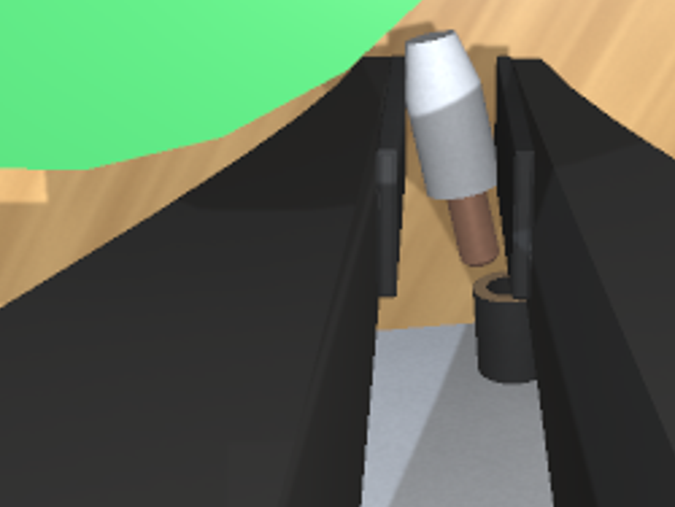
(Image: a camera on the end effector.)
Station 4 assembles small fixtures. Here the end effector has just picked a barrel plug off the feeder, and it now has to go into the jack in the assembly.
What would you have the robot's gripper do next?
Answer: Swing the barrel plug's back end 9° right and 2° to the near side, pivoting on its tip. Shift the barrel plug 4 mm right. Then slide it straight in.
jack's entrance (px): (509, 286)
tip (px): (481, 261)
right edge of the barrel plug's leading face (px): (495, 258)
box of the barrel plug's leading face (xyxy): [467, 255, 495, 267]
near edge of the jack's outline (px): (510, 295)
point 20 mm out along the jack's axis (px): (500, 146)
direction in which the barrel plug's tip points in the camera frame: [0.22, 0.96, 0.17]
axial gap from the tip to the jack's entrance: 4 mm
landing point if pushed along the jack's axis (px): (483, 287)
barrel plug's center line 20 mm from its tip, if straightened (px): (472, 120)
